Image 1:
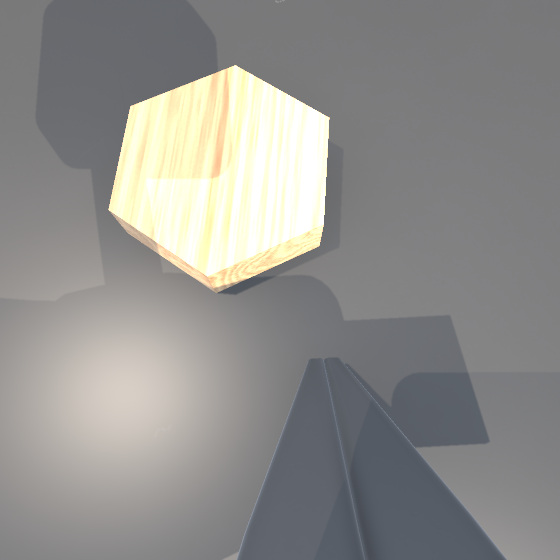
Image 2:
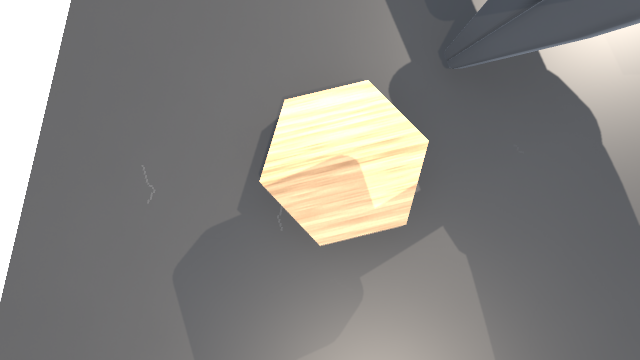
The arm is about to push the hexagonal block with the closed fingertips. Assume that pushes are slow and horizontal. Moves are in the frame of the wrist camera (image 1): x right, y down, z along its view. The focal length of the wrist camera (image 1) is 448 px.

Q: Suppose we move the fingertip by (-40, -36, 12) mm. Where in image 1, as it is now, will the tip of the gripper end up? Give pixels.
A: (169, 229)

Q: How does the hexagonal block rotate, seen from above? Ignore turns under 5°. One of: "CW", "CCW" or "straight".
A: CW
